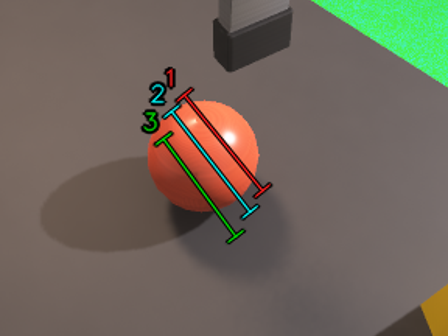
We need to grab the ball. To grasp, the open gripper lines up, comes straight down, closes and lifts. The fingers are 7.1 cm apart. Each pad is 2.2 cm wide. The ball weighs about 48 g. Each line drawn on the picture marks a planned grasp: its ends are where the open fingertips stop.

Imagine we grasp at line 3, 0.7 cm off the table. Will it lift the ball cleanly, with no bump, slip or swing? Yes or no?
Yes
